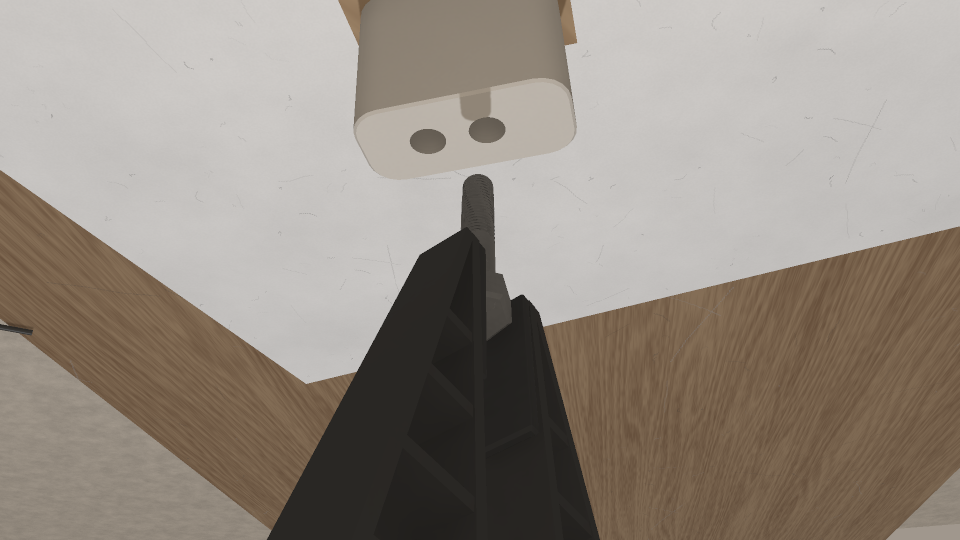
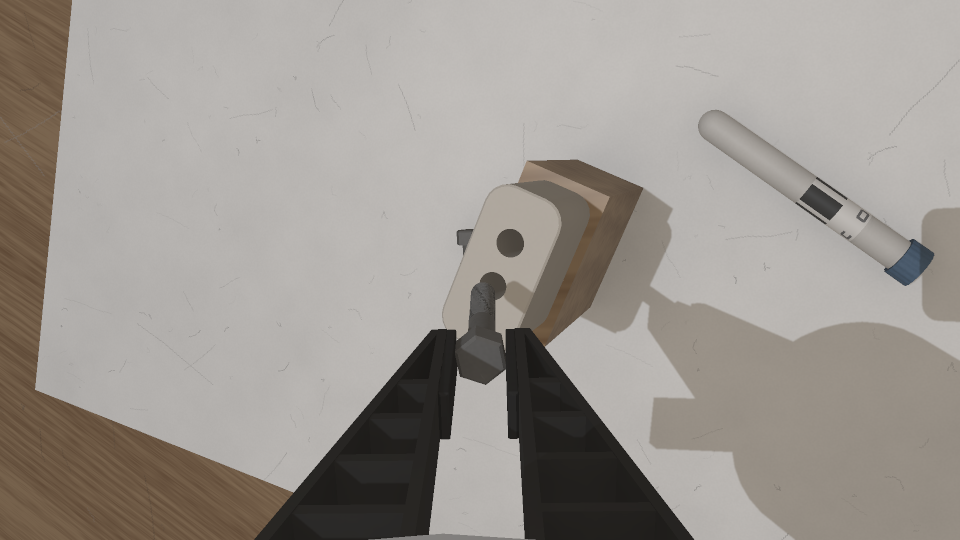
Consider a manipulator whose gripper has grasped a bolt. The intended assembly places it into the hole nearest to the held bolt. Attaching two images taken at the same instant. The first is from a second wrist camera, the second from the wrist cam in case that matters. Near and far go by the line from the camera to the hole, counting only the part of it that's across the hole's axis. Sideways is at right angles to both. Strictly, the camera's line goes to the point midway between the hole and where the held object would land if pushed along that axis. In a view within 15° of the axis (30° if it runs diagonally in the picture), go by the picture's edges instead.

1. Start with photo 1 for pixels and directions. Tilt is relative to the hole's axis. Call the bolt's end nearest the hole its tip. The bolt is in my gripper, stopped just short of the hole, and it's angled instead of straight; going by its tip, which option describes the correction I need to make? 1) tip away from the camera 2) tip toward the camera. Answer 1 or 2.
2
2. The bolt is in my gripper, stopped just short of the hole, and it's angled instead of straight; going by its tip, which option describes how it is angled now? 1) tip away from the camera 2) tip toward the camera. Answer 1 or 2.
1
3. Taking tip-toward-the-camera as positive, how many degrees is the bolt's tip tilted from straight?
-21 degrees
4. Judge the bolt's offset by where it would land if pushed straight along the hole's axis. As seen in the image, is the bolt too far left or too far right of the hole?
Too far left
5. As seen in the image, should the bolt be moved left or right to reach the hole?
Right
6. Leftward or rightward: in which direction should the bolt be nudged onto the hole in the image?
Rightward
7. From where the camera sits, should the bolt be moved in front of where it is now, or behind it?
behind
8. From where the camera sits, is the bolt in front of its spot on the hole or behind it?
in front
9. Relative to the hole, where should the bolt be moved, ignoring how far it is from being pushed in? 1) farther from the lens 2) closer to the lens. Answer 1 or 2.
1
